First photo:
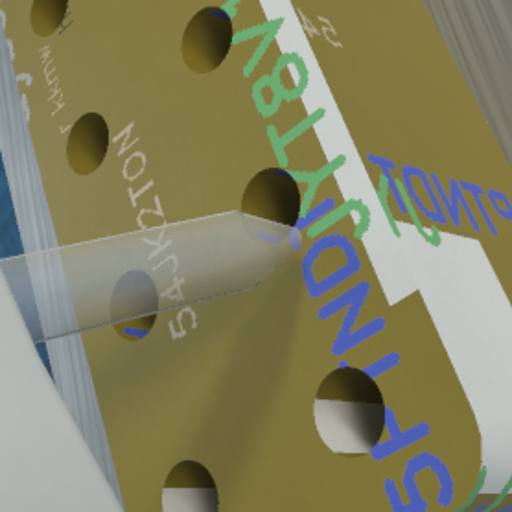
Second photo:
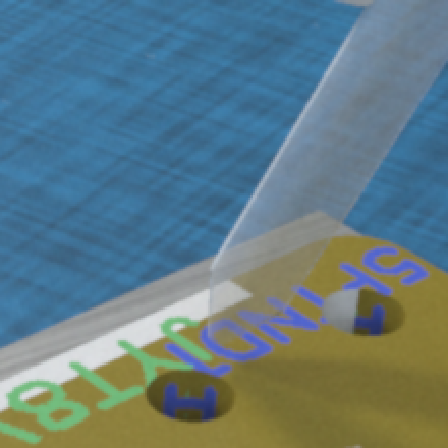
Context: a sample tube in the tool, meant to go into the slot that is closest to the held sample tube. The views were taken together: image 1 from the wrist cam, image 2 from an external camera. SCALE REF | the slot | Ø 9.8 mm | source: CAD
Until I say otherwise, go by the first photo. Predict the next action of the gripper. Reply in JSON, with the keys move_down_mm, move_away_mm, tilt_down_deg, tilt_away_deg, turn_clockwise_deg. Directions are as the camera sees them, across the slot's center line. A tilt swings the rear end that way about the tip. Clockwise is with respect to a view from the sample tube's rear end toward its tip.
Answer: {"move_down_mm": -3.1, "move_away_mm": 7.3, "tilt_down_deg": -20, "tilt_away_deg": -10, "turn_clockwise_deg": 0}
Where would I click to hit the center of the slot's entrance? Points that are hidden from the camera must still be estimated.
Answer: (270, 205)
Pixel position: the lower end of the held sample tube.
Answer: (296, 237)
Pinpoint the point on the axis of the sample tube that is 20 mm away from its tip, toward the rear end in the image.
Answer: (155, 269)
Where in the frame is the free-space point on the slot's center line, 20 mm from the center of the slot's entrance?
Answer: (157, 180)
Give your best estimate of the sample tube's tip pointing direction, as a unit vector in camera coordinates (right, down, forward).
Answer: [0.87, -0.10, 0.47]
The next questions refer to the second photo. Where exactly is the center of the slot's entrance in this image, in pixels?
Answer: (190, 395)
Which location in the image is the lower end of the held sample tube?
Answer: (217, 337)
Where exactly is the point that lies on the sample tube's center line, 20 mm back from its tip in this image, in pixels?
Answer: (298, 206)
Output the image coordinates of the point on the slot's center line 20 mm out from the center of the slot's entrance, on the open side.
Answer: (204, 235)
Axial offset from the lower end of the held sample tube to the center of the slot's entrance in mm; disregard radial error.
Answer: 2.7 mm
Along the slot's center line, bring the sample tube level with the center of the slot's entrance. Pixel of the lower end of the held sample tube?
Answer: (215, 357)
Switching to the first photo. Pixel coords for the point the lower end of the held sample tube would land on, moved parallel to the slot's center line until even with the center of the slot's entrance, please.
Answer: (310, 240)
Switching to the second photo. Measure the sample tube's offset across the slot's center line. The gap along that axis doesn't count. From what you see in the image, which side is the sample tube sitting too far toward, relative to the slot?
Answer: The right
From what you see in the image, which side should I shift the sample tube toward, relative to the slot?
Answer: The left
